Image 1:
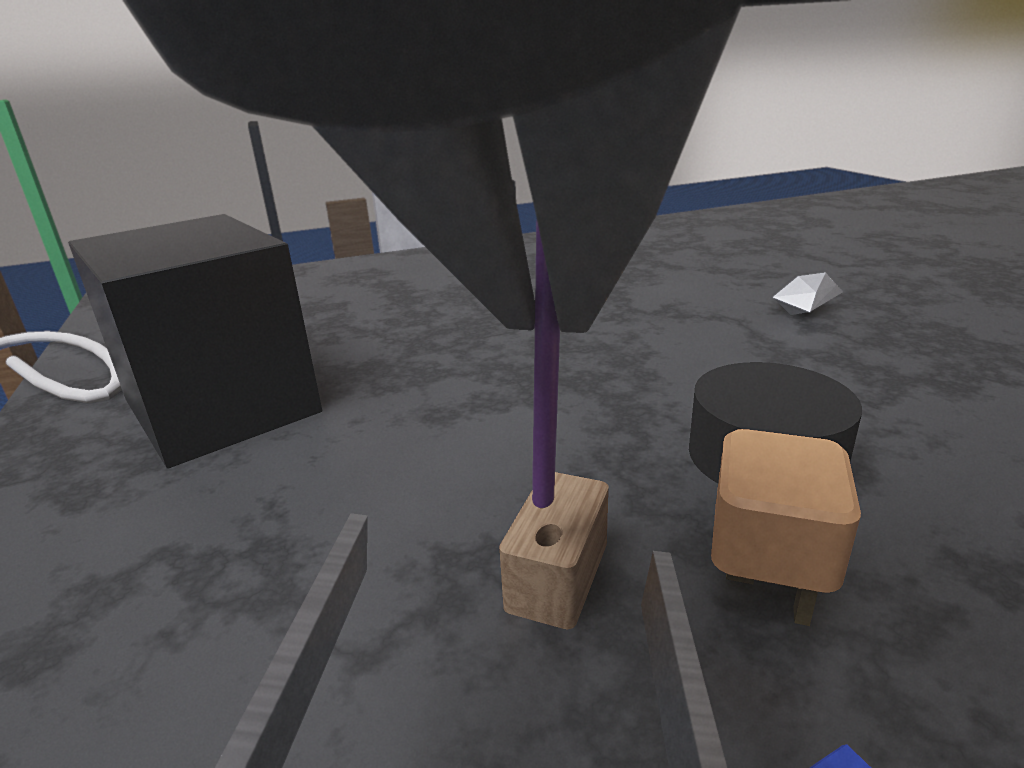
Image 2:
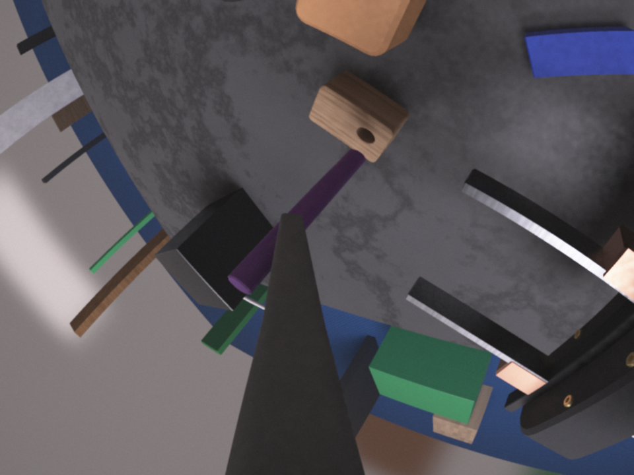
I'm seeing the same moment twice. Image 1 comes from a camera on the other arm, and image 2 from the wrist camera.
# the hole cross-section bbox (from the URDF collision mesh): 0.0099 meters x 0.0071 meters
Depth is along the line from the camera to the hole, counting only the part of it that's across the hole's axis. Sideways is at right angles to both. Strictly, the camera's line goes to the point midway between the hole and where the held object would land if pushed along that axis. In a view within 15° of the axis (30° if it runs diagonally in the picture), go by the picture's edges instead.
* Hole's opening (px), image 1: (548, 534)
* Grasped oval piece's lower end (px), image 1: (543, 499)
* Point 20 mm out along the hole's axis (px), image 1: (547, 477)
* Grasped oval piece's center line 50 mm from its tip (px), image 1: (547, 330)
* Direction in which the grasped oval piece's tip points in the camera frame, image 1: [0.00, 0.88, 0.48]
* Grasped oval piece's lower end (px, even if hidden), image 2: (357, 155)
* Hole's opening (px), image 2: (365, 135)
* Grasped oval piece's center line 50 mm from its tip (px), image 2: (292, 225)
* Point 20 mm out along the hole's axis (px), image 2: (345, 156)
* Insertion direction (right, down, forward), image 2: [0.52, -0.65, 0.55]
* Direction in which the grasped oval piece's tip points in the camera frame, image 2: [0.51, -0.63, 0.58]
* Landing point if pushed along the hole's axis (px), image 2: (371, 140)
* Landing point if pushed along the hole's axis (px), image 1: (544, 542)

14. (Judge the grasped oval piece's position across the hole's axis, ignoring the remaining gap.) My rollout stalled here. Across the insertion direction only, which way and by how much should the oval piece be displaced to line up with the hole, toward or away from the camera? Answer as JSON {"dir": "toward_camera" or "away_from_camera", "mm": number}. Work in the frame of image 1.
{"dir": "away_from_camera", "mm": 3.3}

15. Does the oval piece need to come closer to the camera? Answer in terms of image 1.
No.

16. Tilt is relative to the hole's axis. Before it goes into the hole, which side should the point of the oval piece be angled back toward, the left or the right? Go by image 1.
It should be angled back toward the right.

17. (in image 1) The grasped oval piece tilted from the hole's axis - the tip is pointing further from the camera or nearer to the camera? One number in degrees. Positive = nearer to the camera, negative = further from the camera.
-1

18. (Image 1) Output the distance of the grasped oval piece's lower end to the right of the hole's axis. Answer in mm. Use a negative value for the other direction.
-1.3

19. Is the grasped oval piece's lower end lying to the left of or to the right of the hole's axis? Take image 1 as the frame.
Left

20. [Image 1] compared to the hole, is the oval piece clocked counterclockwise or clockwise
counterclockwise

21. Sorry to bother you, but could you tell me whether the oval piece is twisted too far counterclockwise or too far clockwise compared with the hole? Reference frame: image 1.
Counterclockwise
